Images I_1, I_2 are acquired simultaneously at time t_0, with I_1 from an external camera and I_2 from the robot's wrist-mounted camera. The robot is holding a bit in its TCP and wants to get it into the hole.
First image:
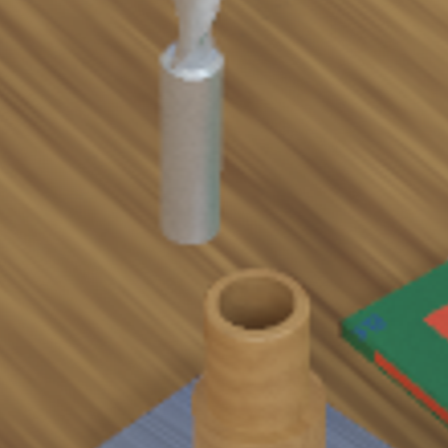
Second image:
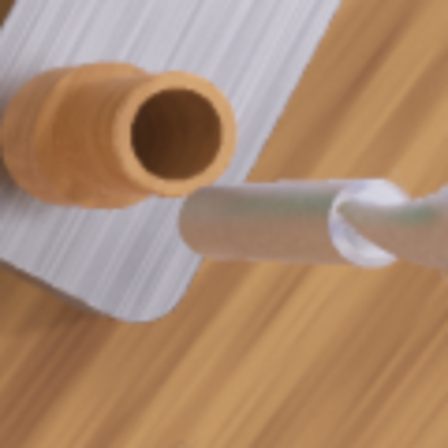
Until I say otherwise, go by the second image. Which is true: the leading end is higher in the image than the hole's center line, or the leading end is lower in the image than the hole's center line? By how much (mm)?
lower, 9.2 mm
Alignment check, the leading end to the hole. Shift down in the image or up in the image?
up
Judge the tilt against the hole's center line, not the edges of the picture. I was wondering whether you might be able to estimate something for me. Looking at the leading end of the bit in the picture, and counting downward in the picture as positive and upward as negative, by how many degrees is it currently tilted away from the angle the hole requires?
+2°
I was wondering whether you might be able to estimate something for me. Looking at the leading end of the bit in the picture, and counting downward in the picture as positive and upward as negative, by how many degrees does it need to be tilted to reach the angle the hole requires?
-2°
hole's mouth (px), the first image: [256, 302]
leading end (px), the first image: [189, 229]
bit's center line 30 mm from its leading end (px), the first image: [192, 53]
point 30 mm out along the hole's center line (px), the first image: [252, 130]
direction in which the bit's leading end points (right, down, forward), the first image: [-0.09, 0.71, 0.70]
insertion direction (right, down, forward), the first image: [-0.05, 0.72, 0.70]
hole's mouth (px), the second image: [176, 134]
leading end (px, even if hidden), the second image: [210, 221]
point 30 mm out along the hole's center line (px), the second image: [327, 131]
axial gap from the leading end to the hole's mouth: 10.0 mm
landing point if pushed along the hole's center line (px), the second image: [166, 217]
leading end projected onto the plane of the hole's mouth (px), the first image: [192, 285]
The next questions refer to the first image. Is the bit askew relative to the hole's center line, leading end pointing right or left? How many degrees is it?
left, 2°
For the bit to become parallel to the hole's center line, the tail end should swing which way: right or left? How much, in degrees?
left, 2°
